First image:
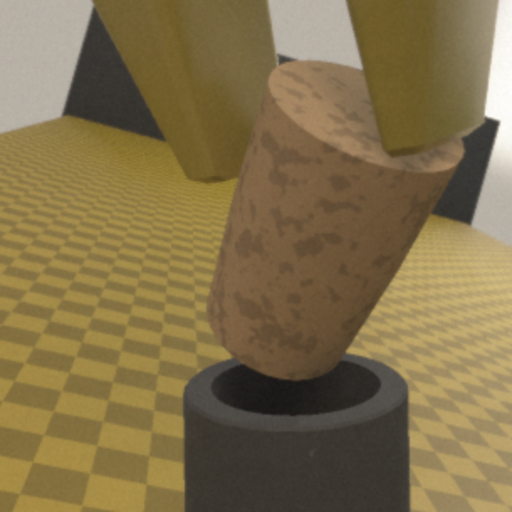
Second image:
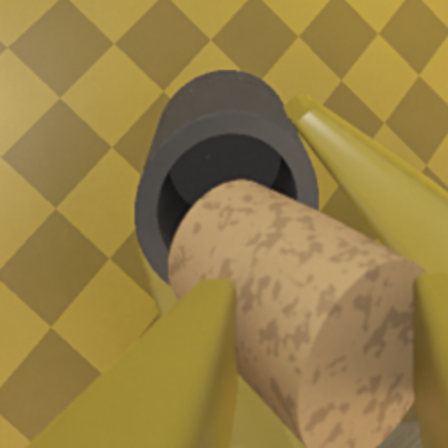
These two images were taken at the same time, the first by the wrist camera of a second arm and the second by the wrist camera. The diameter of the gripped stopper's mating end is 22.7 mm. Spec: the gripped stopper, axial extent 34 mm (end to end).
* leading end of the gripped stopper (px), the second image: [225, 244]
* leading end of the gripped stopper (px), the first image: [277, 321]
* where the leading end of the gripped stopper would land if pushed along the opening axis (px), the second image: [224, 225]
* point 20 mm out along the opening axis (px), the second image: [231, 248]
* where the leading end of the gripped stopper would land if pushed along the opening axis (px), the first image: [278, 388]
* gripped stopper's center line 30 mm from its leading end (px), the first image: [355, 138]
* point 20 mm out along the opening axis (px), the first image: [293, 237]
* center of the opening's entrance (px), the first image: [295, 382]
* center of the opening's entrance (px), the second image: [228, 205]
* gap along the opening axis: 9.1 mm
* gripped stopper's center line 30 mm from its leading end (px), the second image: [353, 343]
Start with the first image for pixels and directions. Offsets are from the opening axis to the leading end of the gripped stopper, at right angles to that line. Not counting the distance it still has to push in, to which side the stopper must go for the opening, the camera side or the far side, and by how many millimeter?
To the far side, 2.0 mm.
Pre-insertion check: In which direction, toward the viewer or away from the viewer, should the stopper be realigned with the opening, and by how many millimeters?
Away from the viewer, 2.0 mm
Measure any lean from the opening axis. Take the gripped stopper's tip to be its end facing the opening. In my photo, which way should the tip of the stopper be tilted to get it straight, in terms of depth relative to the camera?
Toward the camera
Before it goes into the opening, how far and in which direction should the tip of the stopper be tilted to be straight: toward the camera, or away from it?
28° toward the camera
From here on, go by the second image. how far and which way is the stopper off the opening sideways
0.9 mm left
